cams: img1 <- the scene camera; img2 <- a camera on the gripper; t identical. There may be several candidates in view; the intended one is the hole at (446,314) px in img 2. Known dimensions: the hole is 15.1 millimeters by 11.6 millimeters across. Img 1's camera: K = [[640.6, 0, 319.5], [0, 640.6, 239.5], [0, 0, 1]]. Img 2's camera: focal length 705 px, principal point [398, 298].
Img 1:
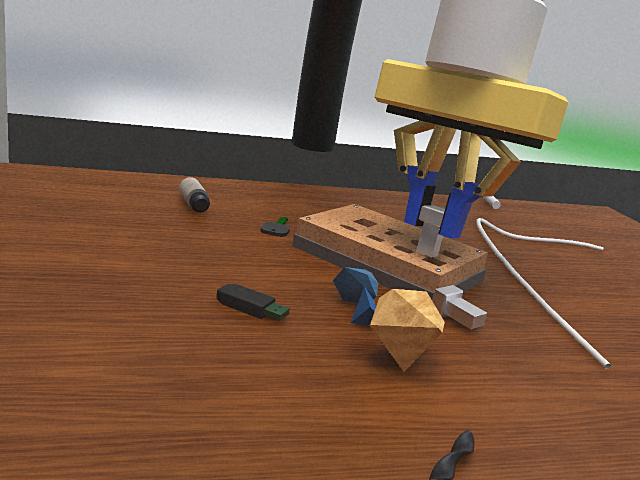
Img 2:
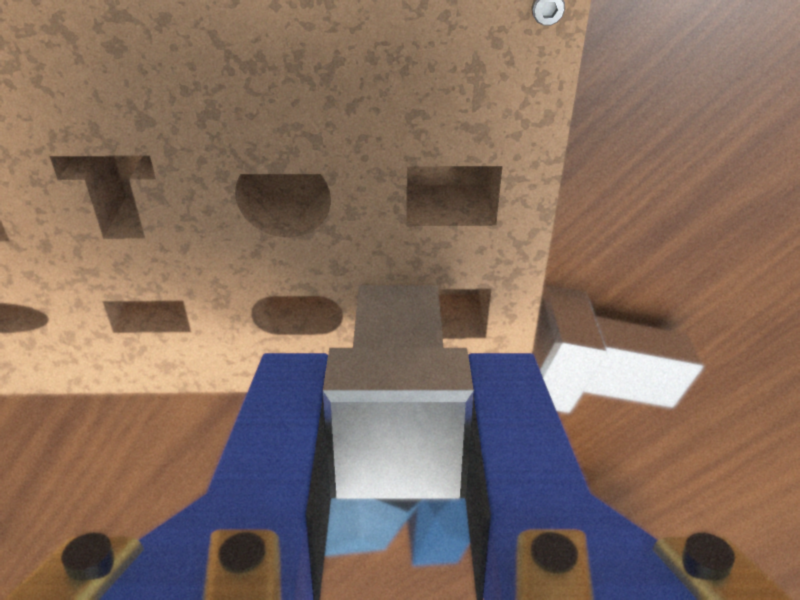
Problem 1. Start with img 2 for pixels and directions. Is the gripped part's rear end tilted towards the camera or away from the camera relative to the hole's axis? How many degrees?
9 deg towards
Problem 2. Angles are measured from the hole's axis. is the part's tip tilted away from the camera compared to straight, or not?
yes
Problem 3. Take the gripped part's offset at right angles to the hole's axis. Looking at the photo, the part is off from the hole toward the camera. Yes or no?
Yes
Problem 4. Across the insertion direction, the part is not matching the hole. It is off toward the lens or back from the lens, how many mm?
Toward the lens, 3 mm.
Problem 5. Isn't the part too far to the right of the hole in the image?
No
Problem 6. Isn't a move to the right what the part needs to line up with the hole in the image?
Yes
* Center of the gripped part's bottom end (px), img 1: [426, 254]
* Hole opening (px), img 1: [434, 261]
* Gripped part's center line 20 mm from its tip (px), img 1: [433, 228]
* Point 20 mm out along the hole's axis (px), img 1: [439, 235]
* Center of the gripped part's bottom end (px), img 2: [398, 309]
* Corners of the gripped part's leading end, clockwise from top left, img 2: [358, 284], [437, 284], [435, 332], [360, 332]
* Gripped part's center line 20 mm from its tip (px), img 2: [398, 380]
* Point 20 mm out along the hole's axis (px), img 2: [454, 399]
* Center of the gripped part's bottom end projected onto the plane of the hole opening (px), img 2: [398, 302]
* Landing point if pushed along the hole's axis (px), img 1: [426, 256]
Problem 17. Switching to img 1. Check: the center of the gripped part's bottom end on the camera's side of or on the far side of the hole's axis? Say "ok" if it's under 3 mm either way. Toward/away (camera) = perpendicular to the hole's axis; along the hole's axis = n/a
Far side
